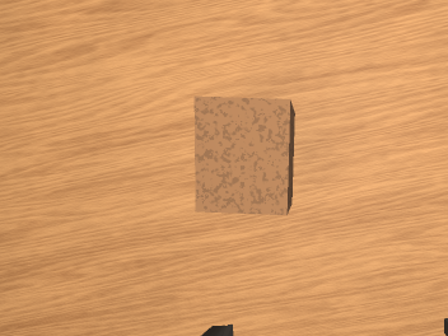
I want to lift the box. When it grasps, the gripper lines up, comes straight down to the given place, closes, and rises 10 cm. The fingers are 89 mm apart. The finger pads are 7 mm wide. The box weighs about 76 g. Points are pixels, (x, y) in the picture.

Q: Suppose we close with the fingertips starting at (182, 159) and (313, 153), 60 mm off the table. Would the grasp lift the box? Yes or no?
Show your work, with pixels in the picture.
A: Way in: clear.
The fingers overlap it by 4 mm from their tips.
Width at the pads: 63 mm
Once gripped, the pads press on it about 5° from head-on.
Weight: about 76 g
Center of mass: (250, 157), 1 mm horizontally from the middle of where it's gripped
The pads can hold that.
Answer: Yes
